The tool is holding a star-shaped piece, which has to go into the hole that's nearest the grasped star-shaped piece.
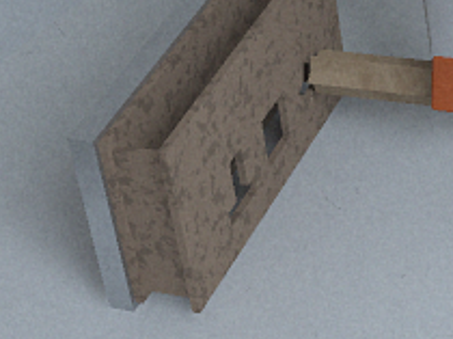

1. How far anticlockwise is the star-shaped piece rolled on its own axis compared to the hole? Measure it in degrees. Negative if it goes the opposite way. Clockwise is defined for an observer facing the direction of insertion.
0

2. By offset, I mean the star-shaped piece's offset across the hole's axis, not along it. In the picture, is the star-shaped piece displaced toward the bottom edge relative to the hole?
No

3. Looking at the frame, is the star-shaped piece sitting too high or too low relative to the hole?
Too high

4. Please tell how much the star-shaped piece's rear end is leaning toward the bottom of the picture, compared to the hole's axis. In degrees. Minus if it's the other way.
0

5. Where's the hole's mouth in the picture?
(310,80)

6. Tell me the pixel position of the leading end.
(315,70)

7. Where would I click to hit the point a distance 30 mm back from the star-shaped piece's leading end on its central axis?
(406,80)

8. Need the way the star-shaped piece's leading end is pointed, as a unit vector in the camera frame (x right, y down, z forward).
[-0.91, -0.13, 0.40]

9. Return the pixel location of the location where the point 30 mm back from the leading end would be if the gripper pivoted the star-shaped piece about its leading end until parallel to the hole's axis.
(406,80)

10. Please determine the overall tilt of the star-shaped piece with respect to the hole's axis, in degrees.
0°
